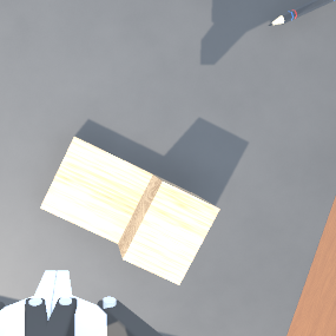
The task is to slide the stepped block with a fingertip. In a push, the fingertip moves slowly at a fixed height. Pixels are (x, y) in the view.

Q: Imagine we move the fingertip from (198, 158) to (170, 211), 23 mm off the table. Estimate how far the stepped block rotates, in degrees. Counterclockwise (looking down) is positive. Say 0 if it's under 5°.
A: -17
